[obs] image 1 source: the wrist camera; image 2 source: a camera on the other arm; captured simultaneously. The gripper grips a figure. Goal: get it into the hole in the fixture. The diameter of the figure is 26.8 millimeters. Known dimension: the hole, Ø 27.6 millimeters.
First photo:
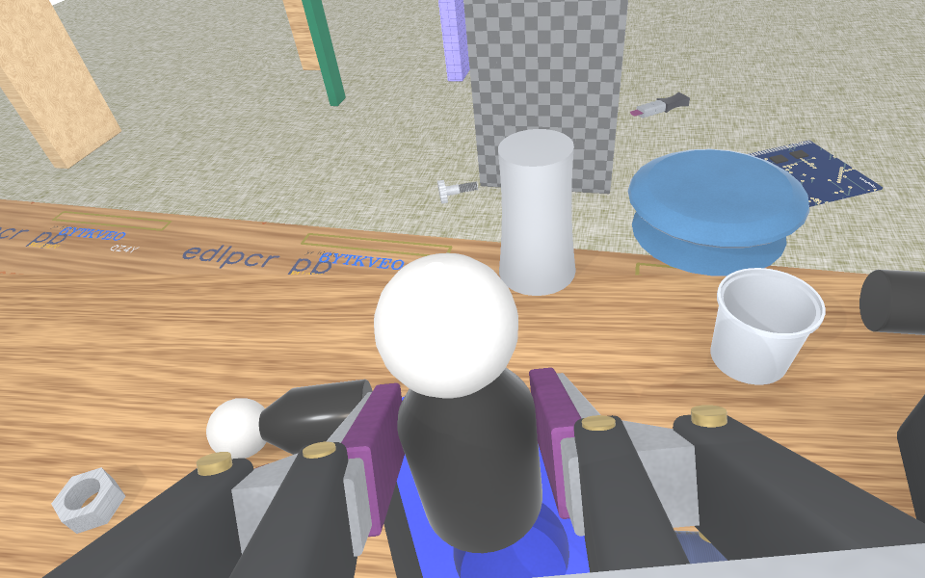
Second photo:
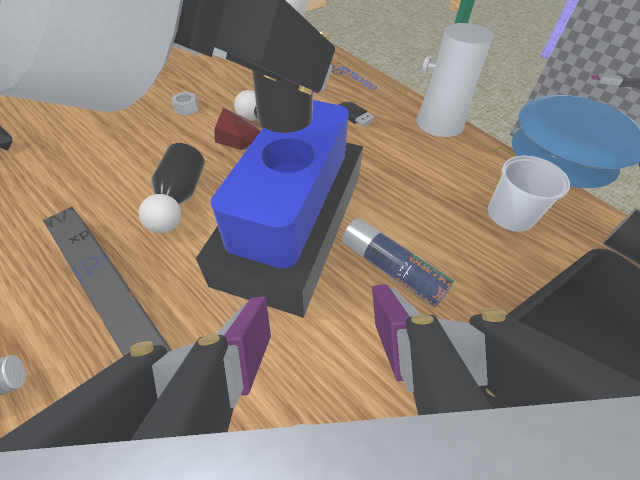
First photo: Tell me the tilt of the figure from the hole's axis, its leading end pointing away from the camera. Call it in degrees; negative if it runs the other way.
-4
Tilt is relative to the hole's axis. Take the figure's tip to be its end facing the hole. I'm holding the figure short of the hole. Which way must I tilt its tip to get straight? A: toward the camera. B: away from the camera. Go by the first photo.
B
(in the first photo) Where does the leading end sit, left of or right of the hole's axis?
Left
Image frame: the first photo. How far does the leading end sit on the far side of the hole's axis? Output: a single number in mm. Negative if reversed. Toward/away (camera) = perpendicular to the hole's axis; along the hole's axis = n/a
5.6
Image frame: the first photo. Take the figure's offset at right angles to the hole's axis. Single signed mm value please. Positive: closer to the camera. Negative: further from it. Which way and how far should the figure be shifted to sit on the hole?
5.6
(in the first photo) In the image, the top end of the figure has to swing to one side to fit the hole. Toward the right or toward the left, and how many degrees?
Toward the right, 2°
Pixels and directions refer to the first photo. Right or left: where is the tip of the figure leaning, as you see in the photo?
right
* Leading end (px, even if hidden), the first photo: (482, 495)
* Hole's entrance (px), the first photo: (510, 547)
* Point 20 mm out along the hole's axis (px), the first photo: (506, 508)
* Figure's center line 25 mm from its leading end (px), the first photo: (468, 427)
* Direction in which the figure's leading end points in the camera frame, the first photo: [0.14, 0.77, 0.62]
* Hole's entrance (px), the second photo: (288, 154)
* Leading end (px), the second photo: (285, 118)
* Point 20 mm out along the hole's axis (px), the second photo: (286, 120)
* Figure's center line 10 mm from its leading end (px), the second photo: (284, 99)
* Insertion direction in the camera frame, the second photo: [-0.01, 0.62, 0.78]
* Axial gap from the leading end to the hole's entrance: 16.1 mm
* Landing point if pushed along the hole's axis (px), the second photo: (287, 145)
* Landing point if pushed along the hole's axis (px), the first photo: (487, 526)
